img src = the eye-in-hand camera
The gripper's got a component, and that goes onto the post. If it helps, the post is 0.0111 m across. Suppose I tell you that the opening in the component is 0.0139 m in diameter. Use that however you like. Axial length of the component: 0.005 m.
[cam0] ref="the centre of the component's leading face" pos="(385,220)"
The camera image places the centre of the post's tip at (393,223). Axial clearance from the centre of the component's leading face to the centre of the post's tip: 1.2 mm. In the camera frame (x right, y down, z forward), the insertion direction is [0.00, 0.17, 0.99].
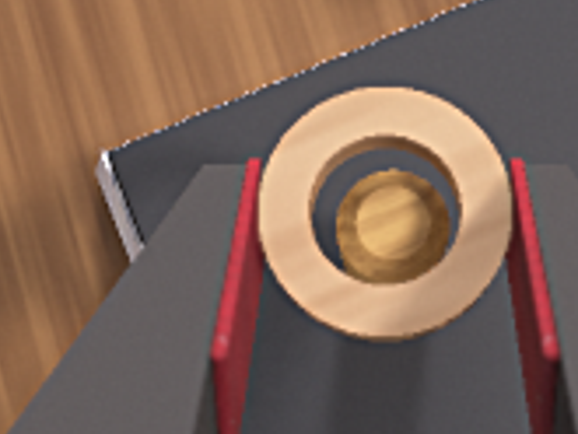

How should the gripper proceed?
It's lined up and straight, so guide it straight on.
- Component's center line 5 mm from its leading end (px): (385,210)
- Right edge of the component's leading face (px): (507,219)
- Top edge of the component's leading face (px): (385,102)
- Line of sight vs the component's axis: 10°
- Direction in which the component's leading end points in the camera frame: [0.01, 0.19, 0.98]
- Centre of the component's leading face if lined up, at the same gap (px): (393,221)
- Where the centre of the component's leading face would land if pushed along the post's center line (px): (385,222)
